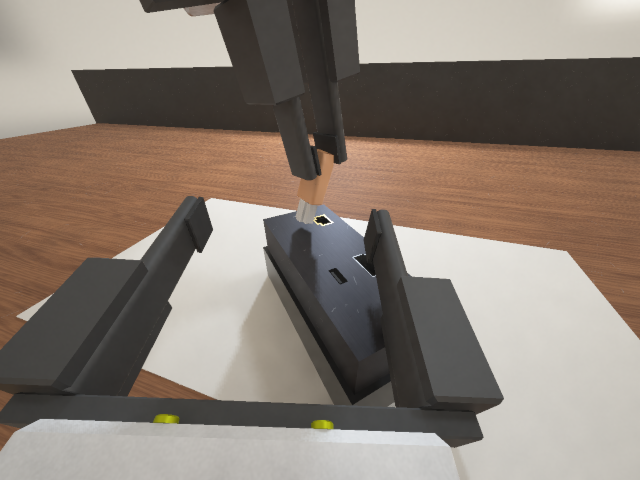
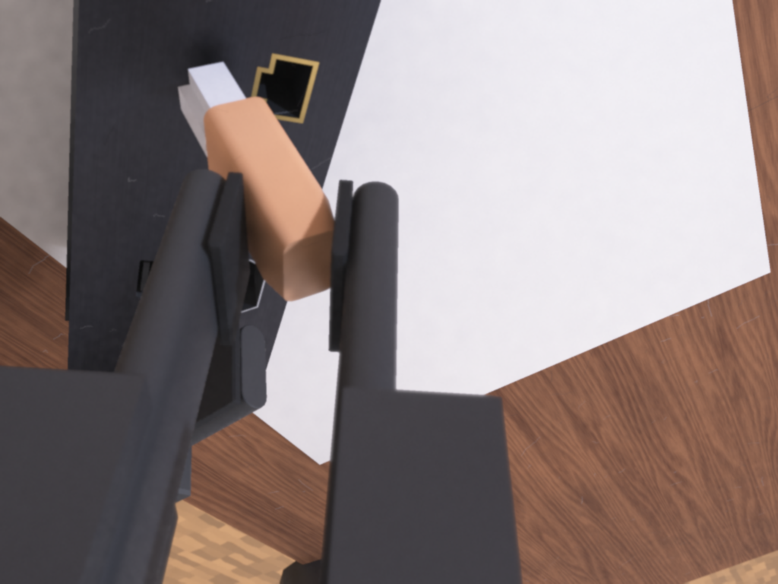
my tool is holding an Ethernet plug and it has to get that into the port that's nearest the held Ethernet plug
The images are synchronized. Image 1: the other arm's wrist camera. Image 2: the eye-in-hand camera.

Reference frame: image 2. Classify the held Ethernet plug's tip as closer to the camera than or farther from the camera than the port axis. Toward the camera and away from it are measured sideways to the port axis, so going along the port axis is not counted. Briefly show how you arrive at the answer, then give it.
Image 2: leading end at [207, 91], port at [288, 89]
Image 1: leading end at [304, 220], port at [323, 220]
Let g be the gap along the axis, d the offset away from image 2's camera, and s the offset to the right in image 2
s ≈ -15.3 mm
In image 2 it looks -1.7 mm out along the axis: 0.54 g + 0.84 d + 0.08 s = -1.7
In image 1 it looks 0.0 mm out along the axis: 0.87 g - 0.36 d + 0.34 s = 0.0
Solving: g = 4.5 mm, d = -3.5 mm
So: closer
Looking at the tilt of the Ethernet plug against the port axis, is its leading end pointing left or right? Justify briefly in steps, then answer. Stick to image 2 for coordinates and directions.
Leading end at [207, 91]
30 mm back along its center line: [268, 194]
If it were straight, that would be at [211, 193]
The difference has a component of 55.7 px right
At about 6.17 px/mm, that's 55.7 / 6.17 = 9.0 mm
Its tail end leans asin(9.0 / 30) = 17° that way, so its leading end points left
So: left
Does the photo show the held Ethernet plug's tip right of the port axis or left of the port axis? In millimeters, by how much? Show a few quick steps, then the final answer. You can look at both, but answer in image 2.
Leading end at [207, 91], port at [288, 89]
Gap along the axis ≈ 4.4 mm
Pushed straight in, it lands at [207, 78]
Its miss has a component of 79.2 px left
Scale that way ≈ 5.19 px/mm
Offset = 79.2 / 5.19 = 15.3 mm
So: 15.3 mm left
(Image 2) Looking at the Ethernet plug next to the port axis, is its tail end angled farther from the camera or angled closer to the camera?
farther
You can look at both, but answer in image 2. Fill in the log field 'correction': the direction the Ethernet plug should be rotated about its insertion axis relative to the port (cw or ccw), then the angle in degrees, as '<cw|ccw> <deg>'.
cw 13
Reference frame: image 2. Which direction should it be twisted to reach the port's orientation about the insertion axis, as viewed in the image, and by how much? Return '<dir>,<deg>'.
clockwise,13
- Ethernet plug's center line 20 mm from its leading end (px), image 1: [311, 193]
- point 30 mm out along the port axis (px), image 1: [323, 181]
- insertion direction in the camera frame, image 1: [0.01, 0.83, 0.56]
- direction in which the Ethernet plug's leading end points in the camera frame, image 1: [-0.27, 0.87, 0.42]
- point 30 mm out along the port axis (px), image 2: [303, 185]
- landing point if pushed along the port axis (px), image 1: [304, 225]
